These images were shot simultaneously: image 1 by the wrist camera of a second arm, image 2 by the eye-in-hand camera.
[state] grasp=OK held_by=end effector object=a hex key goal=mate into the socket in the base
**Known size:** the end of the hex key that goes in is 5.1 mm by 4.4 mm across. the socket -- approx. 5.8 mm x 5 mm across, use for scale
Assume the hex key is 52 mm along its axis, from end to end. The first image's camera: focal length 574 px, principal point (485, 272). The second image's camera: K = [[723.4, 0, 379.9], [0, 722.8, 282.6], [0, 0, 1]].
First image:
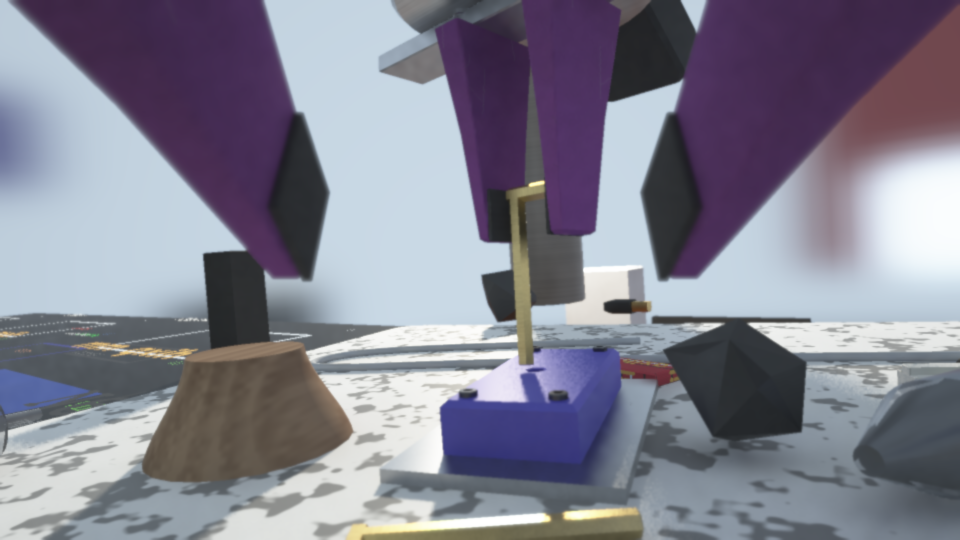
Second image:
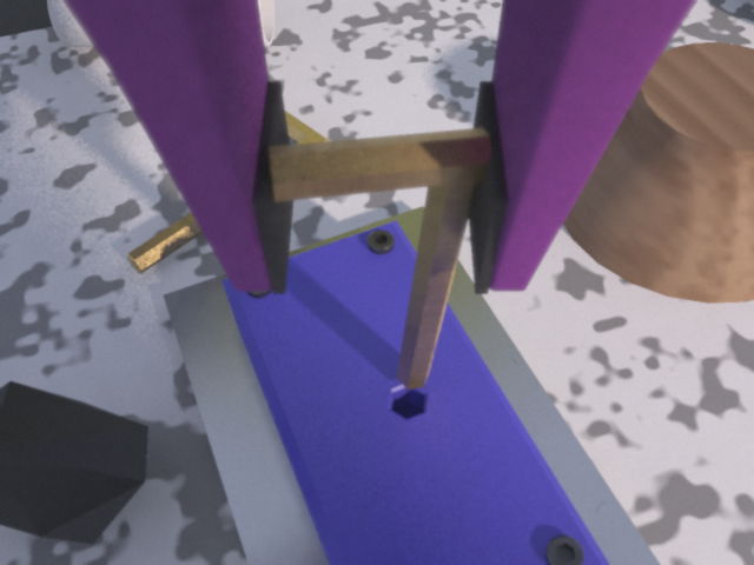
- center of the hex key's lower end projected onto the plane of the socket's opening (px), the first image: (526, 371)
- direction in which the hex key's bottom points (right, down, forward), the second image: [-0.05, 0.52, 0.85]

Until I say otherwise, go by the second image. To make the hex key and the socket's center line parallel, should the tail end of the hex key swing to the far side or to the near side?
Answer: far side
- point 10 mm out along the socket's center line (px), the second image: (408, 366)
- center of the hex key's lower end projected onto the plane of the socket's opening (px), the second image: (412, 382)

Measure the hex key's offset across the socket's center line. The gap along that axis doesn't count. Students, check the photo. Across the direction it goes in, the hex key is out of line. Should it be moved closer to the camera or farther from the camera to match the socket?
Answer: Closer
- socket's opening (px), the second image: (408, 400)
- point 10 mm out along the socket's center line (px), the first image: (533, 335)
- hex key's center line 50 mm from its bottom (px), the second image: (459, 155)
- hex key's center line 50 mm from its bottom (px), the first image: (517, 194)
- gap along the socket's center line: 1.9 mm
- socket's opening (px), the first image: (536, 369)
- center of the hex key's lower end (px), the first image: (526, 365)
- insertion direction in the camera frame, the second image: [0.03, 0.61, 0.79]

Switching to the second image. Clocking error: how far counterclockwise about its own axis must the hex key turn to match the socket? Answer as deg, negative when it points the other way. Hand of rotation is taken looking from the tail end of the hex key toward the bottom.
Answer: 14
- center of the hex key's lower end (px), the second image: (412, 376)
